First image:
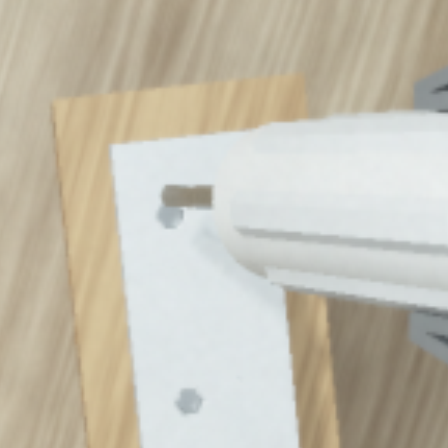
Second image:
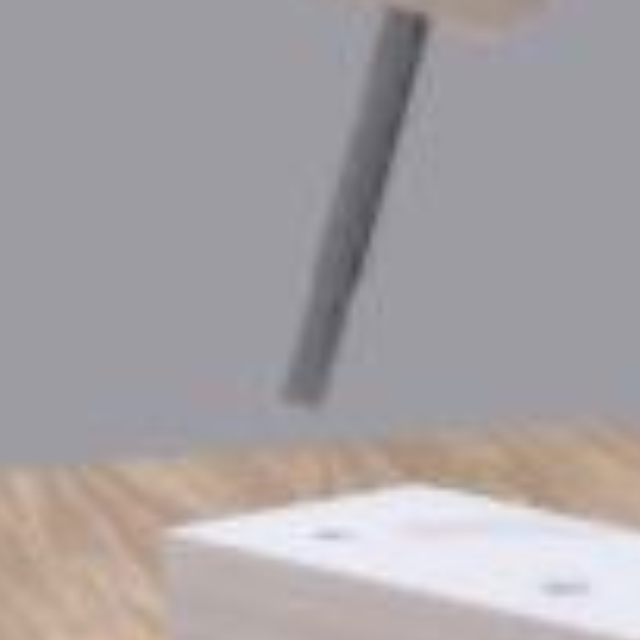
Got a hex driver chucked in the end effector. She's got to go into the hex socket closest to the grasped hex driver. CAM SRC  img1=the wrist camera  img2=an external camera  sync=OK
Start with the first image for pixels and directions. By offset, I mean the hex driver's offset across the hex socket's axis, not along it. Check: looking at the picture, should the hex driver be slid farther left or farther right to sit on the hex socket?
Farther right
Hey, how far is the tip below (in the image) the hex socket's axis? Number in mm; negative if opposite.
-3.6
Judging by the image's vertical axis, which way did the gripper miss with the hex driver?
Up
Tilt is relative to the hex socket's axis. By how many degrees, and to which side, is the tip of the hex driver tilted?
19.9° to the left
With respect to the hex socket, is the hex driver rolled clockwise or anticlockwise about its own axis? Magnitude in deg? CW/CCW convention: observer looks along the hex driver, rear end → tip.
Can't tell exactly from this view: somewhere between 23.0° clockwise and 9.0° anticlockwise. A closer look or another angle would help.
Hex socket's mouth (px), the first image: (171, 216)
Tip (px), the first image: (169, 195)
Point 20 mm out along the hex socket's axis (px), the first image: (182, 223)
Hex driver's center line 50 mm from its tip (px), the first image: (343, 204)
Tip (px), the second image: (301, 406)
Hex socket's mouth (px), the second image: (338, 534)
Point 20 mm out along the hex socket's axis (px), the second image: (331, 281)
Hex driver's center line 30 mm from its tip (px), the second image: (402, 38)
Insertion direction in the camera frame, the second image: [0.02, 1.00, 0.07]
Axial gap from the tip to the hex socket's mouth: 9.8 mm
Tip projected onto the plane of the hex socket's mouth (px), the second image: (304, 529)
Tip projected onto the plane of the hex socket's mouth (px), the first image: (164, 193)
